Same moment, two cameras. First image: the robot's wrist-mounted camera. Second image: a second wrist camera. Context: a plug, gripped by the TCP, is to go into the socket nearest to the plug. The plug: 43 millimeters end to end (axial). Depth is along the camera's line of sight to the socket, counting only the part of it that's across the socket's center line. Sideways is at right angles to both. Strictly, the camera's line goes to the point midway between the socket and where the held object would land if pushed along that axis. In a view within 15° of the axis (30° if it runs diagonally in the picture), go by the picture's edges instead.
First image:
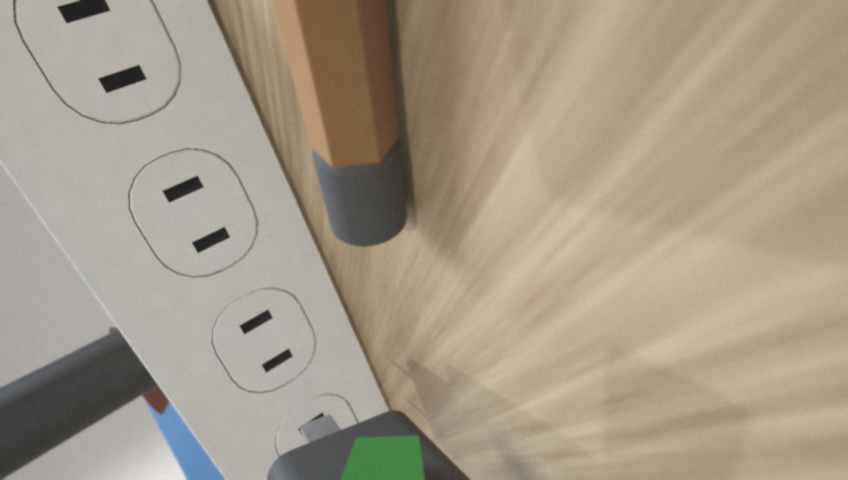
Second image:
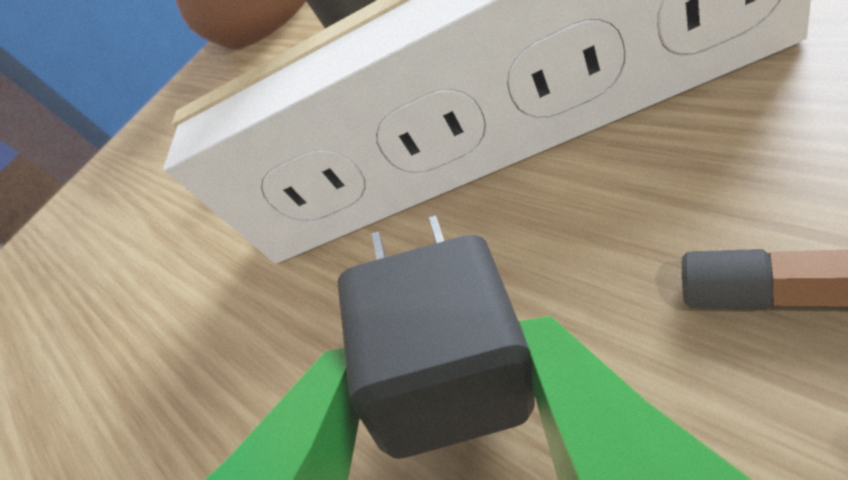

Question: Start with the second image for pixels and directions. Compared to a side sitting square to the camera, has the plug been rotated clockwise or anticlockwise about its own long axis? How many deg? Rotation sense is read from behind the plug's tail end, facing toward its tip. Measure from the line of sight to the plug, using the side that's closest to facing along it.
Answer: anticlockwise, 2°
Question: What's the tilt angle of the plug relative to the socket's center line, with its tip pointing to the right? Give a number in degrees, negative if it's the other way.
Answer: -6
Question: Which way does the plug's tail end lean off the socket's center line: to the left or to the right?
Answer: right
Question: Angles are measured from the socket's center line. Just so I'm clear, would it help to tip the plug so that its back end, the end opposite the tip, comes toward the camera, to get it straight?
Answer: No
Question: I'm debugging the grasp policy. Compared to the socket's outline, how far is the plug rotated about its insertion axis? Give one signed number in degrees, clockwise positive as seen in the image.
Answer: 16°
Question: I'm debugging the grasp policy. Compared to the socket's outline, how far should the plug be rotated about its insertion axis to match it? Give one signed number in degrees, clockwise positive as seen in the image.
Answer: -16°
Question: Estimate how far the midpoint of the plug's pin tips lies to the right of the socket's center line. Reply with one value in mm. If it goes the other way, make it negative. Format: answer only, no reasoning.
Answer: -9
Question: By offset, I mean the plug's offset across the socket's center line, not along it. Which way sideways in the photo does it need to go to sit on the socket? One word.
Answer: right
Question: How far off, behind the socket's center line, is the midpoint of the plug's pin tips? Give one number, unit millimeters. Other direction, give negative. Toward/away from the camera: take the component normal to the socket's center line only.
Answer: 0
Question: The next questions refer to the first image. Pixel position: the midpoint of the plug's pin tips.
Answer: (319, 449)
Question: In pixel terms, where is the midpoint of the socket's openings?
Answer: (267, 341)
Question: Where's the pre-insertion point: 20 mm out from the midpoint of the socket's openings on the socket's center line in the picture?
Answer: (294, 379)
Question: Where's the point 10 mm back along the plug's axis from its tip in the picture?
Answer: (336, 476)
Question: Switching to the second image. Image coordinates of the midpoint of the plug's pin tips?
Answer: (406, 233)
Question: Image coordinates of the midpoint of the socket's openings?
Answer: (431, 134)
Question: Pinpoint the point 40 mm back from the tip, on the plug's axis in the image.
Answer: (448, 397)
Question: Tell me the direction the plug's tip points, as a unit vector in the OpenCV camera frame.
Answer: [-0.20, -0.69, 0.70]
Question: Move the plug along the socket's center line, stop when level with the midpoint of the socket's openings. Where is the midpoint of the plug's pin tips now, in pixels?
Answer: (396, 140)
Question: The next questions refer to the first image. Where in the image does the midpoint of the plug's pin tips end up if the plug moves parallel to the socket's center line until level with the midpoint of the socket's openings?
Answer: (271, 374)
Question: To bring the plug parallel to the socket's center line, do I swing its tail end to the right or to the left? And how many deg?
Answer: right, 1°
